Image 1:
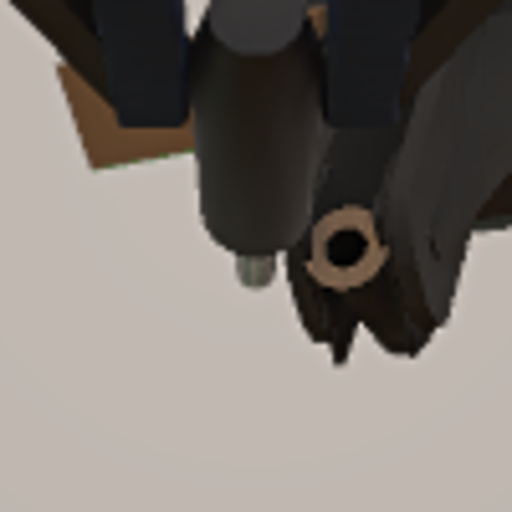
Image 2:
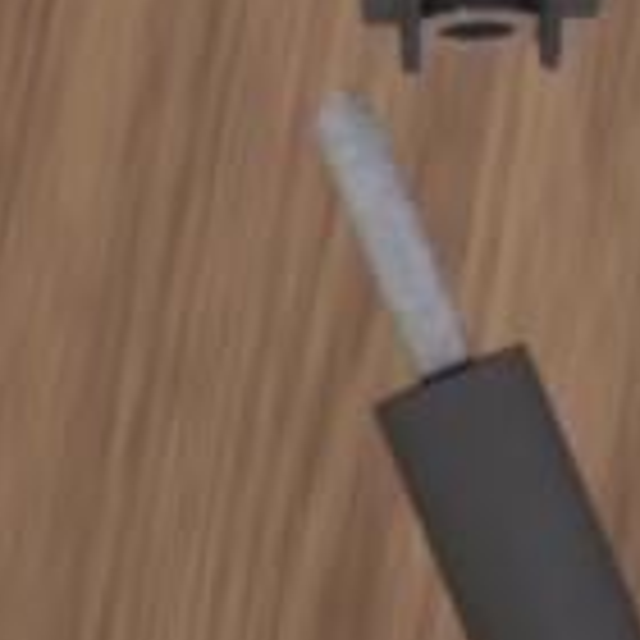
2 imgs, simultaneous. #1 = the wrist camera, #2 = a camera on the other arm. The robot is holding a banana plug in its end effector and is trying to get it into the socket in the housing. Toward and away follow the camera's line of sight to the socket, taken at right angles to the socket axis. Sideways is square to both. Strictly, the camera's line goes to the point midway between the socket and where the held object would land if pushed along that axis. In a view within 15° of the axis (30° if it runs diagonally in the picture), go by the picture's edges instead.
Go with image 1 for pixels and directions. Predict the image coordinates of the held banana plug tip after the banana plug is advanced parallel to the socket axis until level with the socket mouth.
(267, 285)

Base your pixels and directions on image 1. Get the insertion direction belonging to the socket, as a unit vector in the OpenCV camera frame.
[0.36, 0.47, 0.81]

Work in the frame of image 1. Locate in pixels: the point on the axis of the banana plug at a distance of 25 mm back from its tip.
(256, 174)

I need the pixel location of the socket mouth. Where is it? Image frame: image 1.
(346, 247)

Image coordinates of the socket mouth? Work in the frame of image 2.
(476, 30)

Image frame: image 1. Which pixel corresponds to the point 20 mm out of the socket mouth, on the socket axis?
(279, 156)

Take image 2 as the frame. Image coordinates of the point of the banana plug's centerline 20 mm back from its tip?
(461, 405)

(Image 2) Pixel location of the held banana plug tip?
(333, 97)

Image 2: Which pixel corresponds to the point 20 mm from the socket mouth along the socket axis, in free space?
(492, 367)

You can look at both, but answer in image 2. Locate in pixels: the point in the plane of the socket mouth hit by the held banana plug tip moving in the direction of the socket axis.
(332, 45)

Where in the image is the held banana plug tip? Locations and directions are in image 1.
(256, 272)

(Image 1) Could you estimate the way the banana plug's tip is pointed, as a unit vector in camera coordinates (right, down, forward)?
[0.00, 0.41, 0.91]

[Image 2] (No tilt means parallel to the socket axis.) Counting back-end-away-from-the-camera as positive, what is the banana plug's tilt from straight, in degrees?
7 degrees

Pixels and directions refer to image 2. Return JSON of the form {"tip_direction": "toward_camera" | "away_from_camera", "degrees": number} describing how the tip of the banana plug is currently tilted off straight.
{"tip_direction": "toward_camera", "degrees": 7}

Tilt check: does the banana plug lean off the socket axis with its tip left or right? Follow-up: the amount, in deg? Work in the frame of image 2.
20° left

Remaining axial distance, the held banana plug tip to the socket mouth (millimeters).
3.2 mm

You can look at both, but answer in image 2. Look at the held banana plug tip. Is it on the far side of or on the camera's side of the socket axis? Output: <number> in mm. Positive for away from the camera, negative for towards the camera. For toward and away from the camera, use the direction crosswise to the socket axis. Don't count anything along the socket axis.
+2.4

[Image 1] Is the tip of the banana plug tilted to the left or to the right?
The tip is tilted to the left.

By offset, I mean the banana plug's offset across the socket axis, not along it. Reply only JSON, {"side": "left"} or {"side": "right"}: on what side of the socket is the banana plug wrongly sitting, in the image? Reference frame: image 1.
{"side": "left"}

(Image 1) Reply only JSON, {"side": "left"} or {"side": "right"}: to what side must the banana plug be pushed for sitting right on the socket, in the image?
{"side": "right"}
